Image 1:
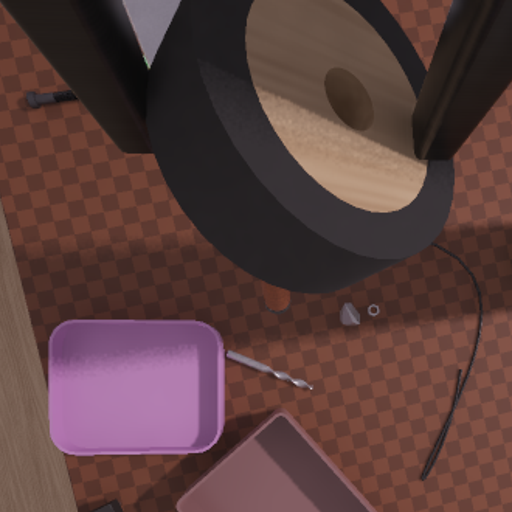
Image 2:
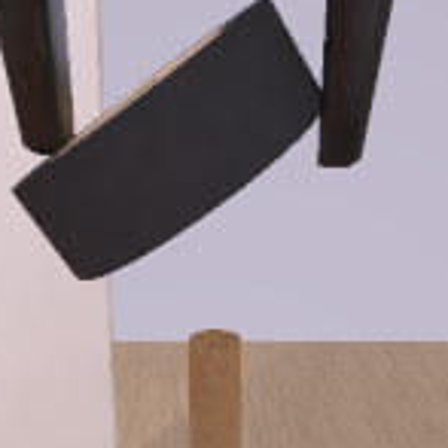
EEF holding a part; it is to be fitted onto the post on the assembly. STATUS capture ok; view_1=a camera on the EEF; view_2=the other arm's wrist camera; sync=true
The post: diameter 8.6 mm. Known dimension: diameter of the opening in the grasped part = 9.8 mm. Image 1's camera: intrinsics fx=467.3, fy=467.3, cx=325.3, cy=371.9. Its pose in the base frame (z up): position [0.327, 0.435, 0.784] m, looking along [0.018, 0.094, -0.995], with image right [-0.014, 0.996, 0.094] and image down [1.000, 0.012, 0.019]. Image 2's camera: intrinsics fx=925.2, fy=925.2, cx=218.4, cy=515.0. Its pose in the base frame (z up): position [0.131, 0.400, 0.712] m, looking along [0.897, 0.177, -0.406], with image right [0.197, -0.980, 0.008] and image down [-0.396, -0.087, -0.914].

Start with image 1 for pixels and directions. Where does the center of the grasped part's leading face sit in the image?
[285, 160]
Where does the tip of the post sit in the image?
[259, 138]
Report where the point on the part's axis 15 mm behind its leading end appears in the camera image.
[338, 110]
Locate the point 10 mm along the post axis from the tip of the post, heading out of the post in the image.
[256, 106]
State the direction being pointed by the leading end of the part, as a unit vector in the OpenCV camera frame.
[-0.61, 0.17, 0.77]
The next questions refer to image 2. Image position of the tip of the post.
[214, 339]
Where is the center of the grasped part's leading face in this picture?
[198, 191]
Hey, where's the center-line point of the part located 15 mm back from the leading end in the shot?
[145, 110]
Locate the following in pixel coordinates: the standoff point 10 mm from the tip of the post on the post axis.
[214, 279]
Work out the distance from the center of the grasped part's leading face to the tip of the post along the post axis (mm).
18.6 mm
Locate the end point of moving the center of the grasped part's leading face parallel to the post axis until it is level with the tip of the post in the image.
[199, 298]
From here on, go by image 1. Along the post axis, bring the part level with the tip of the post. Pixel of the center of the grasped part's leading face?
[287, 211]
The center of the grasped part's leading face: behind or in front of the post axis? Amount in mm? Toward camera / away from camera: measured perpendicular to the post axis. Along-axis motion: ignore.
In front, 17.9 mm
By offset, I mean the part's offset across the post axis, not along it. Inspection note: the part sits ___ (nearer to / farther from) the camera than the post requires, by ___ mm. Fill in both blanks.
Nearer to, 17.9 mm
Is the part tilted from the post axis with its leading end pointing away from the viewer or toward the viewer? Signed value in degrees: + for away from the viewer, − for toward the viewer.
0
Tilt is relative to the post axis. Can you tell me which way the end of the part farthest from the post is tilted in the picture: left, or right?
Right
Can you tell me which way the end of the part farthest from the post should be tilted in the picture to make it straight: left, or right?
Left
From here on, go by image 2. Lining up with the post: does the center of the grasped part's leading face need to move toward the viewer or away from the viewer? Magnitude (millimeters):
Toward, 18.4 mm
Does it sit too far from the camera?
Yes.
